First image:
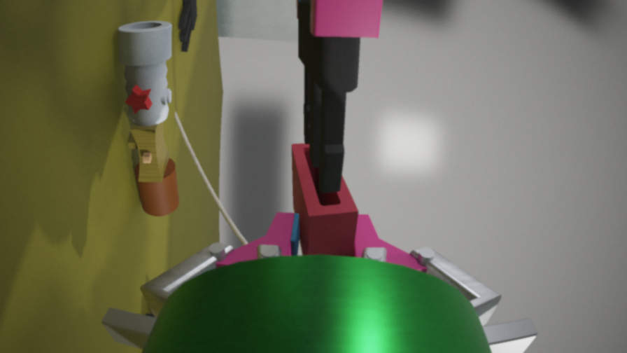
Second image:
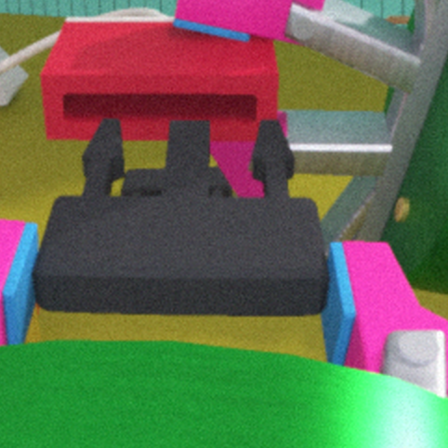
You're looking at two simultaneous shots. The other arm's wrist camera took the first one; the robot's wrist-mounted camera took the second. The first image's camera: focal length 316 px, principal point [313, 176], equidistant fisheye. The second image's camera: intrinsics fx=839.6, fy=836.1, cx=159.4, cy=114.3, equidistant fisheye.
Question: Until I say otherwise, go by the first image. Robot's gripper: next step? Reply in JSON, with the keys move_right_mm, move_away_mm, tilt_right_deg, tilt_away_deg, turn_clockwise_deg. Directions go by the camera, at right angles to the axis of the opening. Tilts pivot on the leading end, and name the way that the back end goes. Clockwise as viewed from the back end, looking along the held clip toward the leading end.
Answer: {"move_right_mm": 0.0, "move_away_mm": 5.7, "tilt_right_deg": 0, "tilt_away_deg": 0, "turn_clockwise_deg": 0}

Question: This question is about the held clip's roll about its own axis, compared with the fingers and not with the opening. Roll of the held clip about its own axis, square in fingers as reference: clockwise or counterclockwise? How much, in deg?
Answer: 4 degrees counterclockwise
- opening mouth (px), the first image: [319, 171]
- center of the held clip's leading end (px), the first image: [319, 162]
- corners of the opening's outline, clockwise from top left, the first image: [302, 147], [318, 146], [341, 204], [320, 206]
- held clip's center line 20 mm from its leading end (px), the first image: [321, 93]
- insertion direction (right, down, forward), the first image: [-0.01, 0.85, 0.53]
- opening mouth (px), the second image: [159, 108]
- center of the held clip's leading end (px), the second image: [190, 131]
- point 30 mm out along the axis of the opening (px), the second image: [146, 200]
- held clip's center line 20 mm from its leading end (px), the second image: [186, 195]
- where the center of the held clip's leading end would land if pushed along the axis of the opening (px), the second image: [191, 114]
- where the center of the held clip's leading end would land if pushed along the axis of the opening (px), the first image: [319, 182]
